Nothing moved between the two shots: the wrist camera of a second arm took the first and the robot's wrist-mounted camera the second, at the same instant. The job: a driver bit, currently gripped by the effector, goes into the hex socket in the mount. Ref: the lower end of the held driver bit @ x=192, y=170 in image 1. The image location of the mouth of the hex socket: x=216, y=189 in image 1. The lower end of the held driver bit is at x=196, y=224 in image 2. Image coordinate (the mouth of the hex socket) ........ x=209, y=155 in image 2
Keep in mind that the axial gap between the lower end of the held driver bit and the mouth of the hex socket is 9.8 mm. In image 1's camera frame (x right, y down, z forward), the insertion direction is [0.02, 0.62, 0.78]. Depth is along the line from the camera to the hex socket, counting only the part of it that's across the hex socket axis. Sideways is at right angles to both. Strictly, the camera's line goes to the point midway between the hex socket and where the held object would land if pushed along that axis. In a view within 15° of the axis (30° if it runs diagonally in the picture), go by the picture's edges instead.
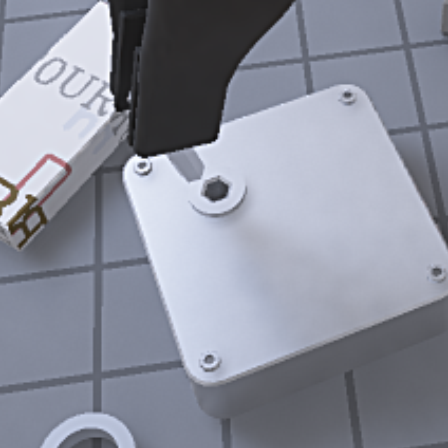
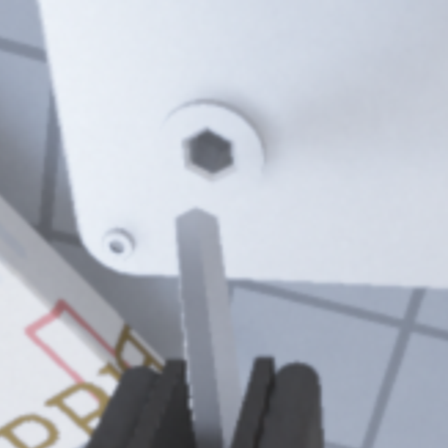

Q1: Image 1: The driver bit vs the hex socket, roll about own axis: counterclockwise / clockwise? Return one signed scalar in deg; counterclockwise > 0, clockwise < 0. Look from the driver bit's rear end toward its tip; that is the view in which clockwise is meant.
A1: -6
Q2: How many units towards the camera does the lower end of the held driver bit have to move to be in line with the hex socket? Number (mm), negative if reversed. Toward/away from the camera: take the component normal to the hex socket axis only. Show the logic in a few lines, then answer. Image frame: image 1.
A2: Image 1: tip at x=192, y=170, hex socket at x=216, y=189
Image 2: tip at x=196, y=224, hex socket at x=209, y=155
Let g be the gap along the axis, d the offset away from image 1's camera, and s the offset to the right in image 1
s ≈ -4.2 mm
In image 1 it looks 5.4 mm out along the axis: 0.56 g + 0.83 d + 0.01 s = 5.4
In image 2 it looks 1.4 mm across the axis (right is positive): -0.95 d - 0.31 s = 1.4
Solving: g = 9.9 mm, d = -0.1 mm
Final answer: -0.1
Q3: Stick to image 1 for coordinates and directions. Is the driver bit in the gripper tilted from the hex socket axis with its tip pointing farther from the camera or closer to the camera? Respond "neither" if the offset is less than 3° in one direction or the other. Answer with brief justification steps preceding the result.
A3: Tip at x=192, y=170
10 mm back along its center line: x=183, y=156
If it were straight, that would be at x=185, y=145
The difference has a component of 9.3 px closer to the camera
At about 3.64 px/mm, that's 9.3 / 3.64 = 2.6 mm
Its rear end leans asin(2.6 / 10) = 15° that way, so its tip points farther from the camera
Final answer: Farther
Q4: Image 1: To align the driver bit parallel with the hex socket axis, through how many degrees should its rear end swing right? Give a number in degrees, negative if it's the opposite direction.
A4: +6
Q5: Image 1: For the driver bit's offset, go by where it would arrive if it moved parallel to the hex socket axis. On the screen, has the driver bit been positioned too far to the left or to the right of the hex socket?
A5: It has been positioned too far to the left.
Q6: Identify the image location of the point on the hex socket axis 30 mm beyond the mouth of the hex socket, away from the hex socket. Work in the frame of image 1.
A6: x=197, y=113
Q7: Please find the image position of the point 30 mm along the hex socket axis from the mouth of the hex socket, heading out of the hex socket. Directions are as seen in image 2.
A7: x=158, y=289
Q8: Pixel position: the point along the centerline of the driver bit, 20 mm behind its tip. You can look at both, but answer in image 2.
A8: x=208, y=337
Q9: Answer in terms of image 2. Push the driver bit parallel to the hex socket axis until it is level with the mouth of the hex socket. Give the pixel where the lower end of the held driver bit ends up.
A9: x=210, y=184
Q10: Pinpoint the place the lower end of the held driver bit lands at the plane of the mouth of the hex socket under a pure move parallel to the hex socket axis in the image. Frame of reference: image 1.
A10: x=199, y=194
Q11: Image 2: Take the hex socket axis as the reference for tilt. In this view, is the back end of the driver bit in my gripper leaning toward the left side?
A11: No
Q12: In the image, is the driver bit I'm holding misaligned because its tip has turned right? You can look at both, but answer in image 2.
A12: No
